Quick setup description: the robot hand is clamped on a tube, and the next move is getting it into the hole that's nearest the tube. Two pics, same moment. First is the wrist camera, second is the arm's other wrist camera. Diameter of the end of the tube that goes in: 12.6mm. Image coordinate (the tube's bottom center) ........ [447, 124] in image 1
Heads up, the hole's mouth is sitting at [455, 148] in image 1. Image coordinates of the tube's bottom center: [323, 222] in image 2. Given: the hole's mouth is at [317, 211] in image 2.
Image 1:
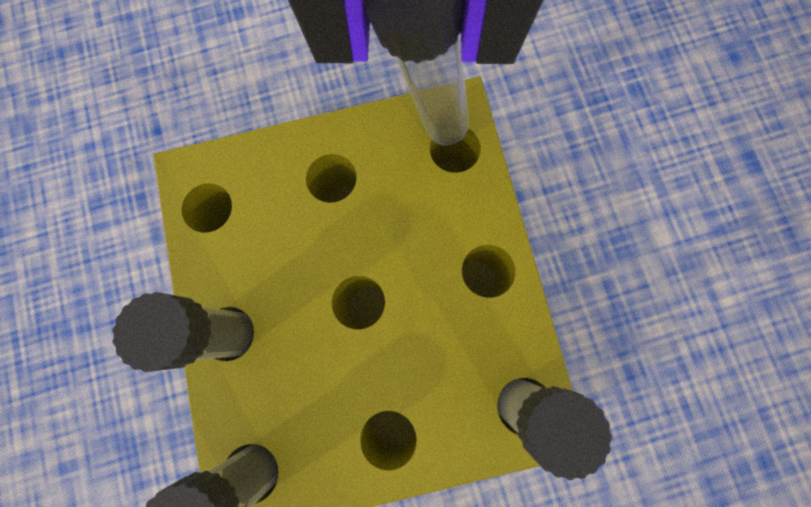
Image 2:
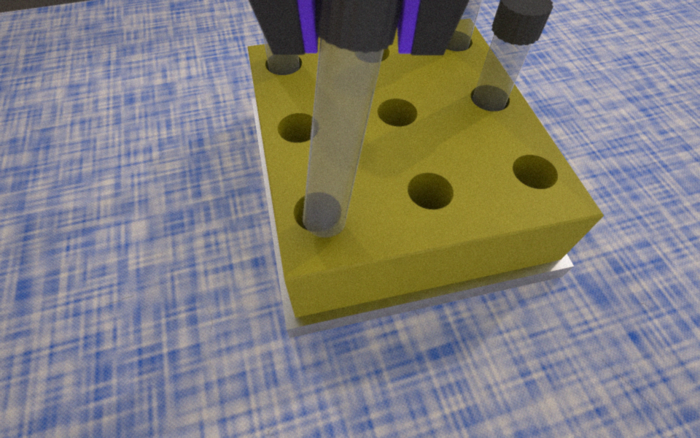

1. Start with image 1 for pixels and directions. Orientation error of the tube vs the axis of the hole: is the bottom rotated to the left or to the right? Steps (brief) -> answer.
Bottom at [447, 124]
50 mm back along its center line: [425, 39]
If it were straight, that would be at [461, 3]
The difference has a component of 30.7 px to the left
At about 5.42 px/mm, that's 30.7 / 5.42 = 5.7 mm
Its upper end leans asin(5.7 / 50) = 7° that way, so its bottom points to the right
=> Right

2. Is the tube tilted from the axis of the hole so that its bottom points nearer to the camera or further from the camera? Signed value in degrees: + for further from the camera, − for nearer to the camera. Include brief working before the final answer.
Bottom at [447, 124]
50 mm back along its center line: [425, 39]
If it were straight, that would be at [461, 3]
The difference has a component of 36.7 px nearer to the camera
At about 4.87 px/mm, that's 36.7 / 4.87 = 7.5 mm
Its upper end leans asin(7.5 / 50) = 9° that way, so its bottom points further from the camera
=> 9

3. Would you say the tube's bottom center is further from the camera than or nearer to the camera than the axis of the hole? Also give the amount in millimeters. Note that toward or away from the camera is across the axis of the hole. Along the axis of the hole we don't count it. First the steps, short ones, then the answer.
Image 1: bottom at [447, 124], hole at [455, 148]
Image 2: bottom at [323, 222], hole at [317, 211]
Let g be the gap along the axis, d the offset away from image 1's camera, and s the offset to the right in image 1
s ≈ -3.2 mm
In image 1 it looks 6.3 mm out along the axis: 0.39 g + 0.92 d + 0.03 s = 6.3
In image 2 it looks -3.4 mm out along the axis: 0.56 g - 0.8 d + 0.22 s = -3.4
Solving: g = 3.2 mm, d = 5.6 mm
=> Further, 5.6 mm
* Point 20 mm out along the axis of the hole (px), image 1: [460, 116]
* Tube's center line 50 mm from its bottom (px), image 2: [348, 67]
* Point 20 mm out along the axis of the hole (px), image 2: [313, 170]
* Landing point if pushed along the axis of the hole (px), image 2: [324, 227]
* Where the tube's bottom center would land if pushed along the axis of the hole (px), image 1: [446, 129]

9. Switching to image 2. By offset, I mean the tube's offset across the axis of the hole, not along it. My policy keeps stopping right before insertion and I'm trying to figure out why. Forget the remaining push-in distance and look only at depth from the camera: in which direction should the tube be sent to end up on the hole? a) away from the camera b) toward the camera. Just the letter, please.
a

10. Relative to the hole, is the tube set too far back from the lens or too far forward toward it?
Too far forward toward the lens, 6.2 mm.
